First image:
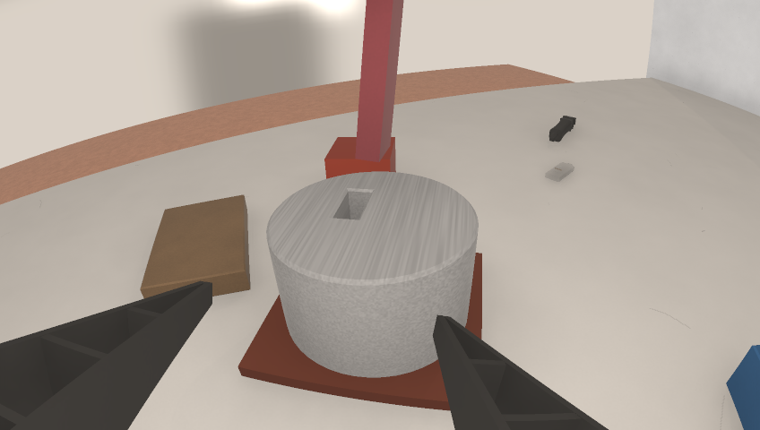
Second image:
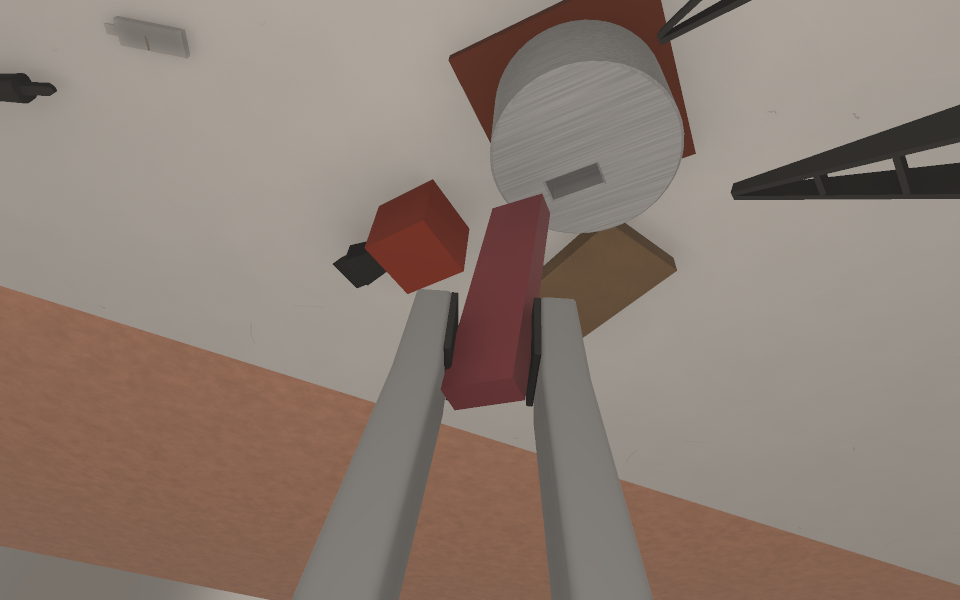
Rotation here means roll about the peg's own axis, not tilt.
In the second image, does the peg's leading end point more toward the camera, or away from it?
Away
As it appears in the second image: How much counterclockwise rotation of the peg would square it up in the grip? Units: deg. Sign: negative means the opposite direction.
-26
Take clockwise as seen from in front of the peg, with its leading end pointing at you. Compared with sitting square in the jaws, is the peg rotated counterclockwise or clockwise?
Clockwise
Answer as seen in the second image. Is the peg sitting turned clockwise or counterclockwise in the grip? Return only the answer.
Counterclockwise
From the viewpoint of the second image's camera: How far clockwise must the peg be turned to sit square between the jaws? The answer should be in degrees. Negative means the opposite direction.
26
